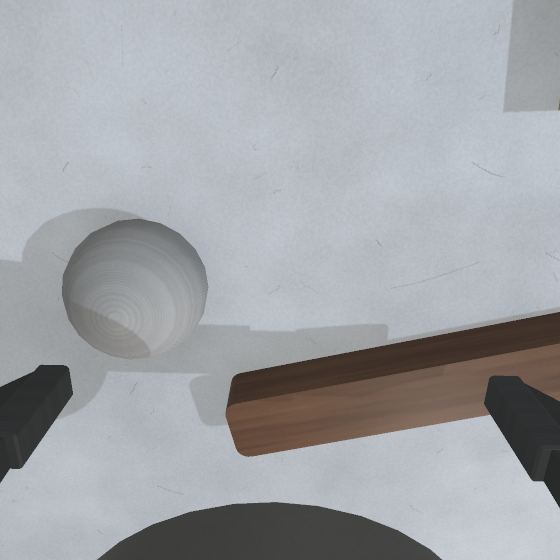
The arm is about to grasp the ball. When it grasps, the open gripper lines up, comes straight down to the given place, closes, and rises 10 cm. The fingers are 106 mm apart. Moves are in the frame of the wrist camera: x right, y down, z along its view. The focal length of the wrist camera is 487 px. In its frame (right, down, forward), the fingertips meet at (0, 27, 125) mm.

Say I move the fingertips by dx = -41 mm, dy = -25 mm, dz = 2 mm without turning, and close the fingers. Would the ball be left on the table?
No
